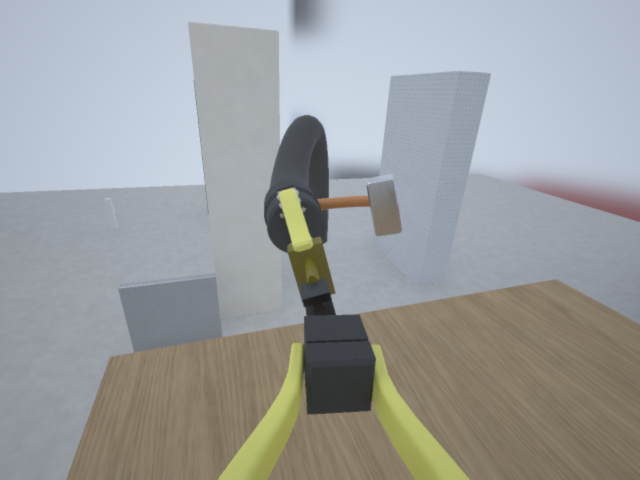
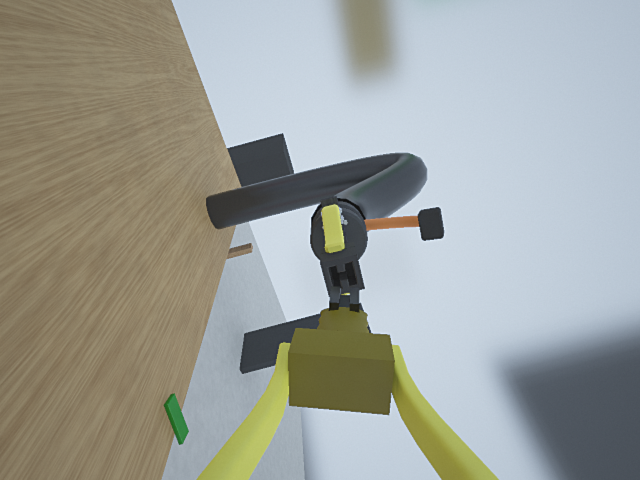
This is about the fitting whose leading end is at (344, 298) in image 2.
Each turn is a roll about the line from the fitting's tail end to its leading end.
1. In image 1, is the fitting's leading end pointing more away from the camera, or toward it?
toward
